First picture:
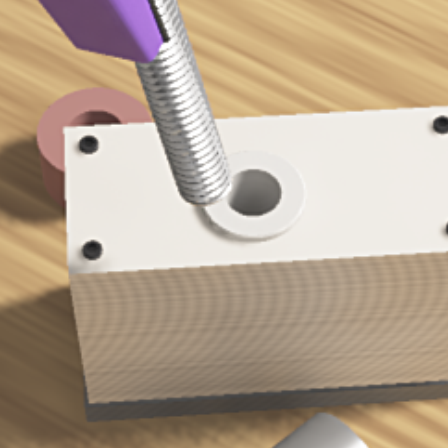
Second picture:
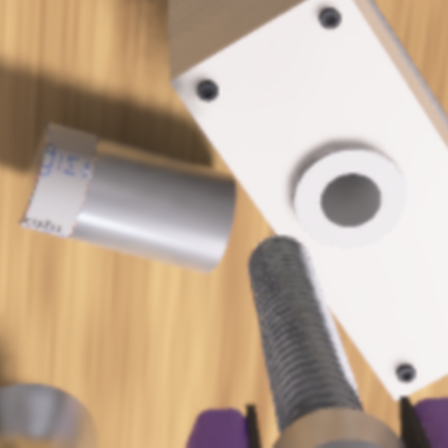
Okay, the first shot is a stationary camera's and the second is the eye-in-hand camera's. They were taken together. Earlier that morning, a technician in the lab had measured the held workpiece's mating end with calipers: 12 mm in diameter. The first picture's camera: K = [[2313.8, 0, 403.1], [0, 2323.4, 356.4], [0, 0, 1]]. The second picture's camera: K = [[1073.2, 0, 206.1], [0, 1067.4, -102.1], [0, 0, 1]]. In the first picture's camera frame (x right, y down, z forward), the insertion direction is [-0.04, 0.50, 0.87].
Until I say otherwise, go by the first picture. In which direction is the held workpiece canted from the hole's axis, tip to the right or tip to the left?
Right
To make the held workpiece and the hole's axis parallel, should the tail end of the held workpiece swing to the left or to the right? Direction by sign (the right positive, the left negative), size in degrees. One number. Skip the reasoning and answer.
10
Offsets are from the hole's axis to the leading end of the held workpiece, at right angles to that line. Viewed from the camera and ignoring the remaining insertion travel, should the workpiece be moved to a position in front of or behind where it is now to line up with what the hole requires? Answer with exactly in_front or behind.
behind
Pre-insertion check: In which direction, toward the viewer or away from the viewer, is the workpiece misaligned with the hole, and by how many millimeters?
Toward the viewer, 13.8 mm
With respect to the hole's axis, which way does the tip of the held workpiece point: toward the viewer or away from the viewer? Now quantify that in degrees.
Toward, 7 degrees
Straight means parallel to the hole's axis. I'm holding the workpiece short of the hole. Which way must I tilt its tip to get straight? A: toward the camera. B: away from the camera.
B
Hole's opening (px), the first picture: [253, 192]
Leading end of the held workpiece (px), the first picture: [205, 186]
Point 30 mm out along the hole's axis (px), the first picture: [250, 113]
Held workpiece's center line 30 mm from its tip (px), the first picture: [174, 90]
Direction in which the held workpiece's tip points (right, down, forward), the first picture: [0.14, 0.58, 0.80]
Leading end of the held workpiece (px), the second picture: [279, 264]
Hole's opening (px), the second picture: [350, 200]
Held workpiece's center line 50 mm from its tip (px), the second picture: [319, 415]
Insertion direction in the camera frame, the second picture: [-0.03, -0.27, 0.96]
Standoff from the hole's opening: 23.5 mm
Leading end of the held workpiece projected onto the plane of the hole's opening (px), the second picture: [267, 195]
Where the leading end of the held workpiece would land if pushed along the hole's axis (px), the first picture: [209, 246]
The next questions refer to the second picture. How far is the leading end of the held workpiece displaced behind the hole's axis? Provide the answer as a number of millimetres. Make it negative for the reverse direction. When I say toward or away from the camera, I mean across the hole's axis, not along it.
-5.5
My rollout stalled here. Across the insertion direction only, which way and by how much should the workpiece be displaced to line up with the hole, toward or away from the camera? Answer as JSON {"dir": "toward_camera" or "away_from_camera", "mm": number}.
{"dir": "away_from_camera", "mm": 5.5}
